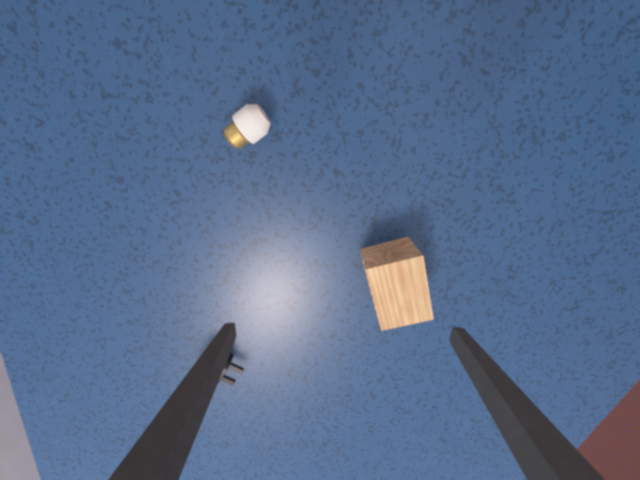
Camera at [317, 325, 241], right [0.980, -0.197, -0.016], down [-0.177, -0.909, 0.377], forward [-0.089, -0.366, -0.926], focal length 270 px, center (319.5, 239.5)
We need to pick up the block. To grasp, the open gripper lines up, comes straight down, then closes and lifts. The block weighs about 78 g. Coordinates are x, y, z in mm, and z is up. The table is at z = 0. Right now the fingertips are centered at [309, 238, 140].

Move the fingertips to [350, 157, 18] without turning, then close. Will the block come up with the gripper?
Yes

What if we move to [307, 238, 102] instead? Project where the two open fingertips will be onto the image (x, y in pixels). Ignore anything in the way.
[251, 286] and [418, 289]

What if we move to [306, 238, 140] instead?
[228, 330] and [442, 334]

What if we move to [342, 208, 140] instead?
[317, 367] and [519, 371]

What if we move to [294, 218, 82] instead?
[249, 298] and [392, 300]

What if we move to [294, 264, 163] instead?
[155, 320] and [434, 325]

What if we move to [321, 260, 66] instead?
[274, 228] and [420, 230]

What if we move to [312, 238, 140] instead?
[241, 328] and [456, 332]

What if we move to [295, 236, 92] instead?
[238, 284] and [395, 286]
